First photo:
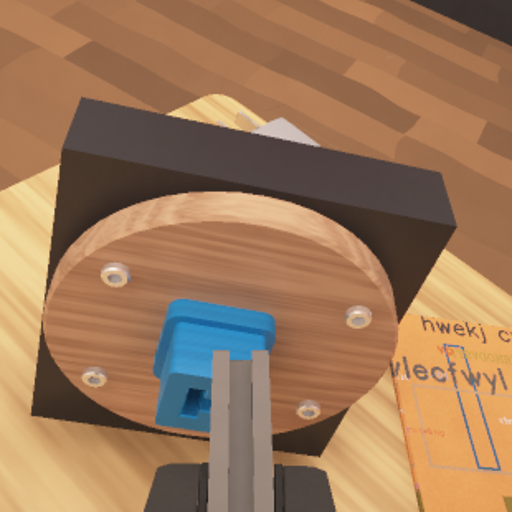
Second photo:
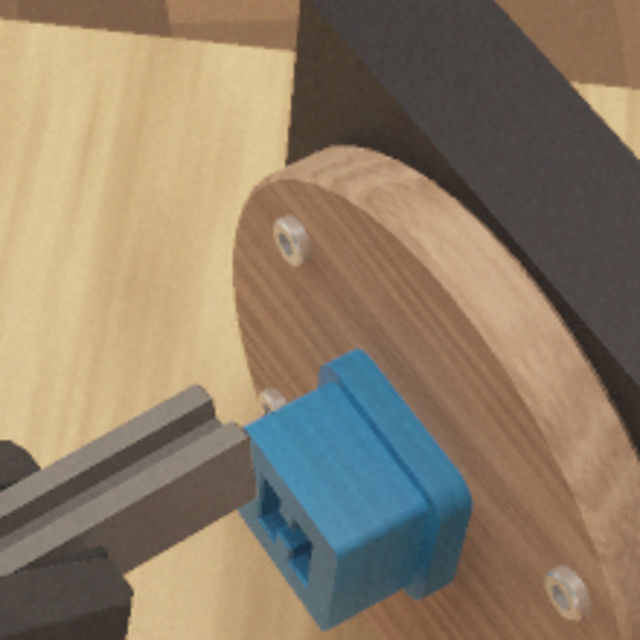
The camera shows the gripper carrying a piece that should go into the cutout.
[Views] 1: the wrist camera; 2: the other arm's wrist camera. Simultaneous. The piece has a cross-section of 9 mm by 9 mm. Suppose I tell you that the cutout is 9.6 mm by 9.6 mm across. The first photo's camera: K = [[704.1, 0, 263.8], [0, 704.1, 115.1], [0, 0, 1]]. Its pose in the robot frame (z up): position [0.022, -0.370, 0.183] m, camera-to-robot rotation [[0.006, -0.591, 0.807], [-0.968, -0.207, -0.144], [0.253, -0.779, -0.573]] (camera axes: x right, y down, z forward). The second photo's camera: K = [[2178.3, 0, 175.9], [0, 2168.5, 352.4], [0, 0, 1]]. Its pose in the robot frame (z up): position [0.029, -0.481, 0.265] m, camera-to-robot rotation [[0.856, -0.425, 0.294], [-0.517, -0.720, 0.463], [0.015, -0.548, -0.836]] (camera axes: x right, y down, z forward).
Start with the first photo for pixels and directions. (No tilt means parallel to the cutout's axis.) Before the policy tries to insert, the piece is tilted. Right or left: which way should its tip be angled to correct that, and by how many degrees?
Right, 2 degrees
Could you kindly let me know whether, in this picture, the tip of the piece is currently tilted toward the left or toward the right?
The tip is tilted toward the left.
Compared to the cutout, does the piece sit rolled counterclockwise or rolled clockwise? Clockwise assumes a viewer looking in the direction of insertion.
Counterclockwise
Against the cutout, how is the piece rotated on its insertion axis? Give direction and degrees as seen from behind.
Anticlockwise 13°
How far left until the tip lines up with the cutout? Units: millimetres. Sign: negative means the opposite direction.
5.3
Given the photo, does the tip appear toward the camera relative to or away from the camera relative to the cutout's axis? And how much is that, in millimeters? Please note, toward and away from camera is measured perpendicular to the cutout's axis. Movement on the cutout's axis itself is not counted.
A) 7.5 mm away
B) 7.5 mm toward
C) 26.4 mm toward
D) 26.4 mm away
C
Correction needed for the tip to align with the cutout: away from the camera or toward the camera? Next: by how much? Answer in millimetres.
Away, 26.4 mm
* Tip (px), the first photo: [240, 364]
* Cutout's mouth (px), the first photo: [208, 406]
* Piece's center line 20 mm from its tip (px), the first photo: [240, 487]
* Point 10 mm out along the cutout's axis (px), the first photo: [205, 455]
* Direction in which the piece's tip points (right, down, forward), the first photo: [-0.03, -0.61, 0.79]
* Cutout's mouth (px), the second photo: [283, 530]
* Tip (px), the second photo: [229, 438]
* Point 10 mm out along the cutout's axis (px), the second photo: [205, 572]
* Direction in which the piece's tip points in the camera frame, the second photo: [0.84, -0.46, 0.30]
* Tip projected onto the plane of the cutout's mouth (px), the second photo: [300, 402]
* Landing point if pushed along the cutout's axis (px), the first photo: [242, 323]
